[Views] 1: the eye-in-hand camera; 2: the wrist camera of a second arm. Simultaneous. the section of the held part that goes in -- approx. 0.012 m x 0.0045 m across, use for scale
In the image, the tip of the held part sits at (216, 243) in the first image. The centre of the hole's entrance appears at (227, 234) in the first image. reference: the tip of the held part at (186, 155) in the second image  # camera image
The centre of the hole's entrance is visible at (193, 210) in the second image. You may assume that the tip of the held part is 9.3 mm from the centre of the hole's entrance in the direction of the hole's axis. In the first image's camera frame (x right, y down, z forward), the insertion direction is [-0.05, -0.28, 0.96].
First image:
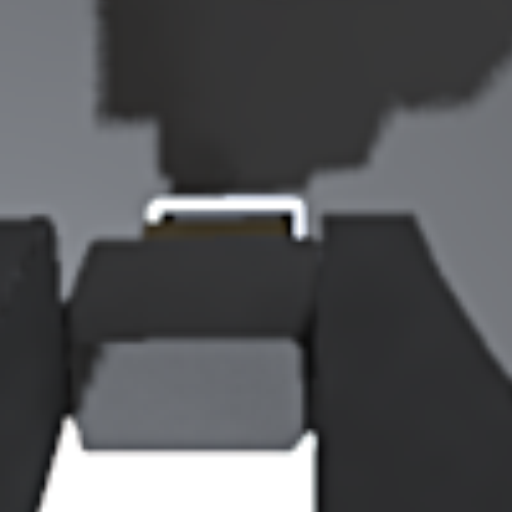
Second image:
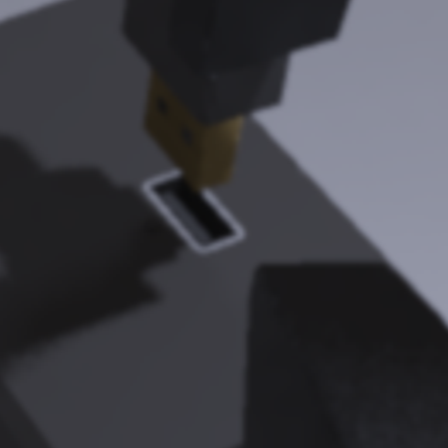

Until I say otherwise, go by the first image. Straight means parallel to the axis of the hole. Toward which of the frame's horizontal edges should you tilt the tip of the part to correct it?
Toward the bottom edge

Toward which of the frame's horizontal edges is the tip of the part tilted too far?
Toward the top edge

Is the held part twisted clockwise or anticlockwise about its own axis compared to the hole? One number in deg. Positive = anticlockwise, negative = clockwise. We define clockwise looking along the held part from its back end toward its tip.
+0.9

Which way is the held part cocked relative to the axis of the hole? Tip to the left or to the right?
right

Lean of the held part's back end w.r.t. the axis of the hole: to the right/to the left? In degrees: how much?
left, 3.6°

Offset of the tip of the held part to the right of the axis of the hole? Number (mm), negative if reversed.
-0.9

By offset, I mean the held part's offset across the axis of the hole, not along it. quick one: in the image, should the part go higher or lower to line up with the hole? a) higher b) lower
b

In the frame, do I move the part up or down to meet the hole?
down

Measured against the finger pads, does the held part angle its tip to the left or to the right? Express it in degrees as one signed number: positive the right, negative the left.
0.0

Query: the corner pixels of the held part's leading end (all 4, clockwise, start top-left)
(144, 219), (287, 217), (288, 268), (146, 269)

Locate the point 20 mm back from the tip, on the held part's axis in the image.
(198, 334)

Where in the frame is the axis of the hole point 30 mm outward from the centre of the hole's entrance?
(228, 332)

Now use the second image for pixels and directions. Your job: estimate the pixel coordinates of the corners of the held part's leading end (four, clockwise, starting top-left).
(141, 128), (176, 117), (232, 183), (196, 194)

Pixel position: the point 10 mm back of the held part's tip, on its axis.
(197, 84)

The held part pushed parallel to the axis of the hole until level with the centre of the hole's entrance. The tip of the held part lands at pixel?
(185, 219)

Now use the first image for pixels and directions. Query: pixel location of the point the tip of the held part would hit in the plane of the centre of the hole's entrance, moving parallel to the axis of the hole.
(216, 218)

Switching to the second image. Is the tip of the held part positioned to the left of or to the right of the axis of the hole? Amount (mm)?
left, 0.8 mm
